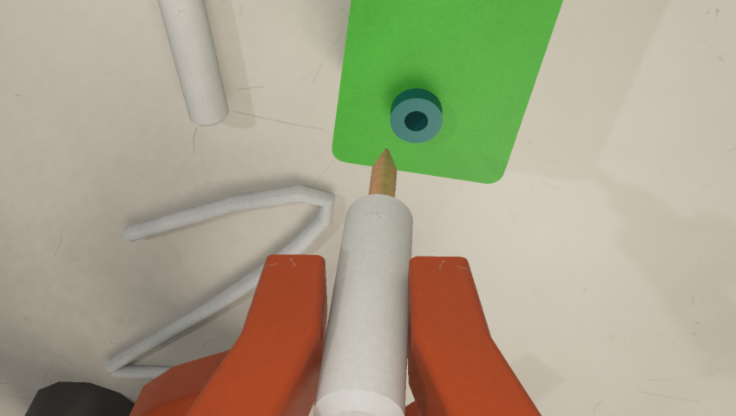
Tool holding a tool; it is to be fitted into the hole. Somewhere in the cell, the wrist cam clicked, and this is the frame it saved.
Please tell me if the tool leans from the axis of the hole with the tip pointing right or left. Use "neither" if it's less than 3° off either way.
neither
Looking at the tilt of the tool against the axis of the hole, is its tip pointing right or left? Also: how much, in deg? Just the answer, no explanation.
Right, 1°
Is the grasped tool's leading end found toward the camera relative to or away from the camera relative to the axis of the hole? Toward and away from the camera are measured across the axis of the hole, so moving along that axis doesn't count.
Toward
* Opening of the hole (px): [416, 121]
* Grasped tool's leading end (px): [386, 149]
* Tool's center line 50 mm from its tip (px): [369, 317]
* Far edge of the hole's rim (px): [415, 131]
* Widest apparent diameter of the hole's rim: 24 px
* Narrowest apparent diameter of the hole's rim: 20 px
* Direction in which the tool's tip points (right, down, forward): [0.08, -0.63, 0.78]
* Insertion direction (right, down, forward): [0.06, -0.63, 0.78]
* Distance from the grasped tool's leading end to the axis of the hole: 0.9 cm
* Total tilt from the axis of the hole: 1°
